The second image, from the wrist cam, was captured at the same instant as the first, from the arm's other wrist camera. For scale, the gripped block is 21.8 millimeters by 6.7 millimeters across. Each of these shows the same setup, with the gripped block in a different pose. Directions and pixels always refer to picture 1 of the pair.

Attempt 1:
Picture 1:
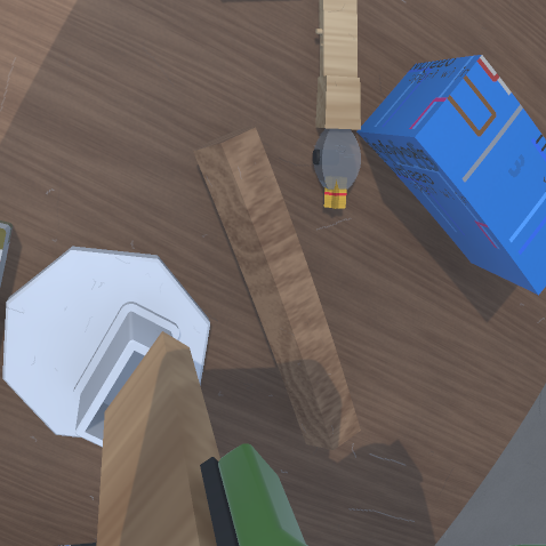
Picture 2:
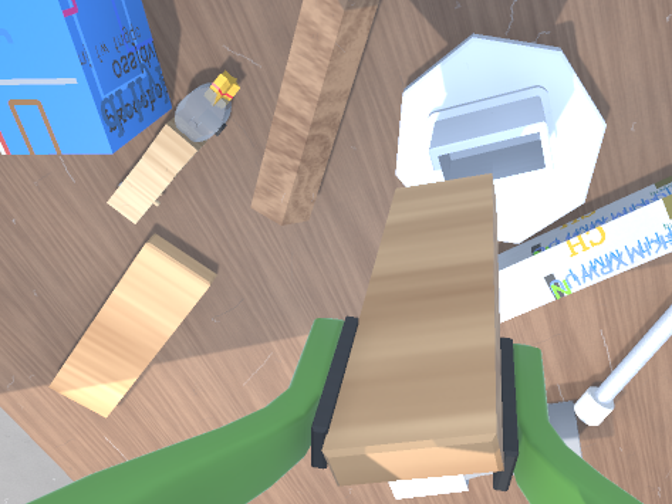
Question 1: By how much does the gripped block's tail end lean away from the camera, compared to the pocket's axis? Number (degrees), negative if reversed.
-0.1
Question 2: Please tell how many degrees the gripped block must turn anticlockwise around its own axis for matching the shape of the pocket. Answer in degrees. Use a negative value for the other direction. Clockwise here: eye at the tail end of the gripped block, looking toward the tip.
4.0
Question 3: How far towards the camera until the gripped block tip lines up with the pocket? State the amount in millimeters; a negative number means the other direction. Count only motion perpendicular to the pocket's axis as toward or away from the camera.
-9.8
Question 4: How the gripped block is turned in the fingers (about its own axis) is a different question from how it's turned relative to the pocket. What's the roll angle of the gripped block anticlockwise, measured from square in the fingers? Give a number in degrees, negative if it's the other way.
18.5
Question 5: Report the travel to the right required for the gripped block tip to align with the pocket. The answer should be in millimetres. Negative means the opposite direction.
-4.7

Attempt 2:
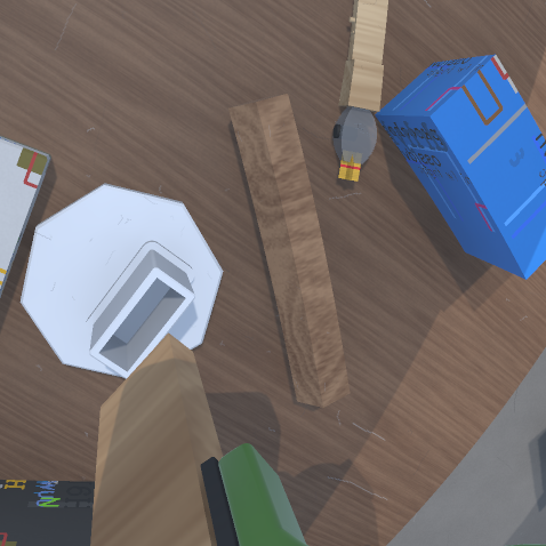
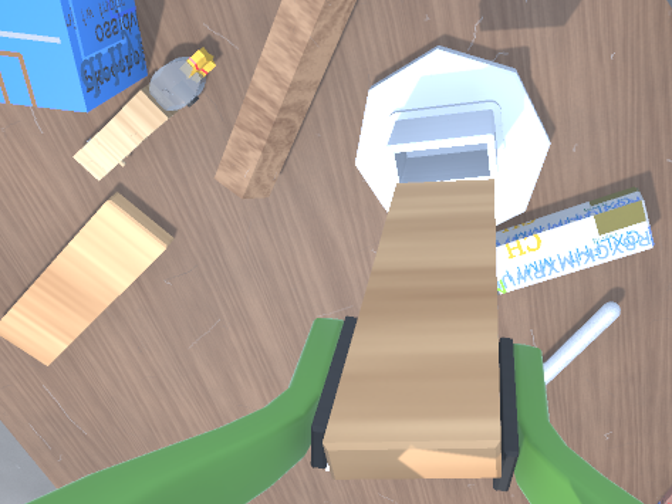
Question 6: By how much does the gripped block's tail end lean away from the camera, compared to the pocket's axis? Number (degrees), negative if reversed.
0.0
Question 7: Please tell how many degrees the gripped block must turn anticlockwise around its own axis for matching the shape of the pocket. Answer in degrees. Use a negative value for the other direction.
3.5
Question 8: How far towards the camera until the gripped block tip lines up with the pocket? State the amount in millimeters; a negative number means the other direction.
3.2
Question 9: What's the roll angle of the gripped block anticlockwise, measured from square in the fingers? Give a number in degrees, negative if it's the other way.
11.6

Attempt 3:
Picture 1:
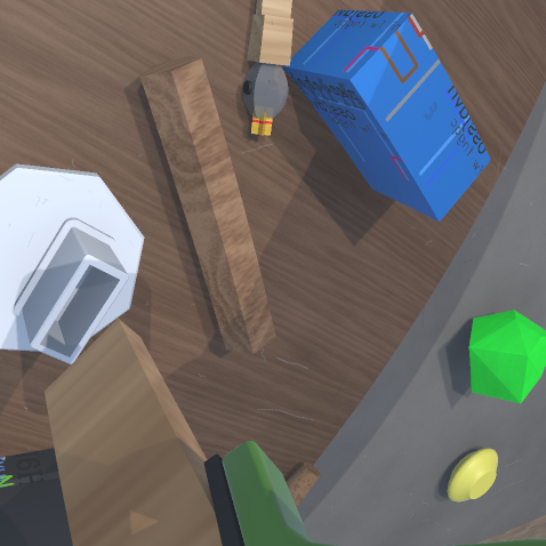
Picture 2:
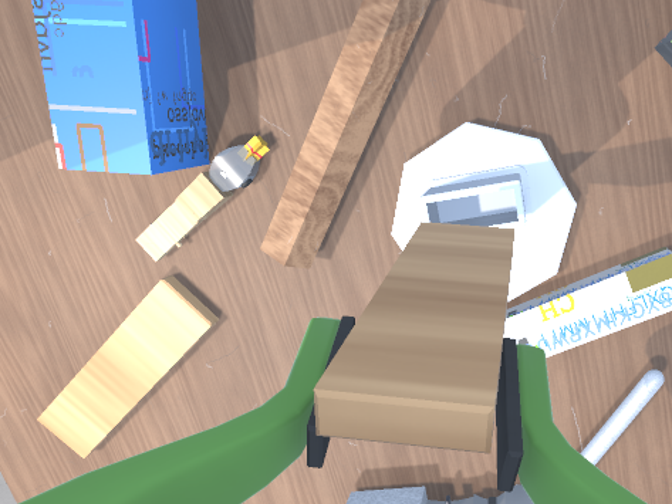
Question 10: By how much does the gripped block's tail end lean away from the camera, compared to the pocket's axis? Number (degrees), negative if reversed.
-4.8
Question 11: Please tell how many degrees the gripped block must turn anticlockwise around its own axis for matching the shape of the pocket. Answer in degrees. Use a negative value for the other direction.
13.2
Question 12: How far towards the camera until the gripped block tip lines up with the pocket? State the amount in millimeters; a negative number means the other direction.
-1.6
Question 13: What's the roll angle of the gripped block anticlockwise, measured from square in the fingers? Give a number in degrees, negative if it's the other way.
5.7
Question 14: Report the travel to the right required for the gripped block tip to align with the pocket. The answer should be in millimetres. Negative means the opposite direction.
1.6
